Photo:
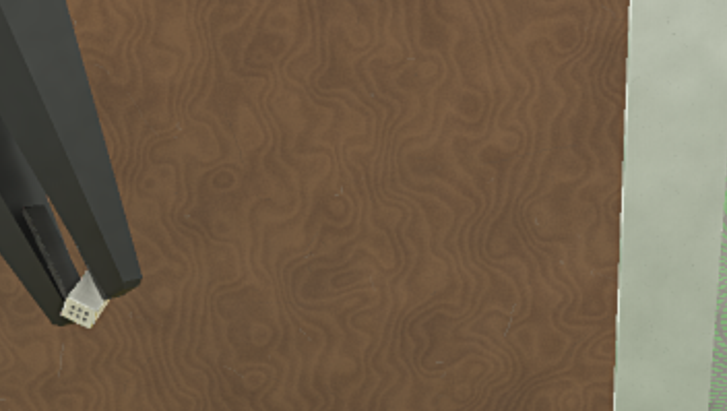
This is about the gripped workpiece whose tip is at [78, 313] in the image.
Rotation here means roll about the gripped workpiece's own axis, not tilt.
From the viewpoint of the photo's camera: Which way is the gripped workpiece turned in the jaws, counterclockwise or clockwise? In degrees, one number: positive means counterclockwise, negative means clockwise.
31
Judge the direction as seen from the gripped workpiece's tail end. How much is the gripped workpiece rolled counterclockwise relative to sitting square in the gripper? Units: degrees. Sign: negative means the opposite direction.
-31
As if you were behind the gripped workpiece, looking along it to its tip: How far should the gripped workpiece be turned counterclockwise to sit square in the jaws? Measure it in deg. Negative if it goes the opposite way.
31
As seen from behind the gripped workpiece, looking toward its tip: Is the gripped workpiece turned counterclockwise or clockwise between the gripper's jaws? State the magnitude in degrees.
Clockwise, 31 deg
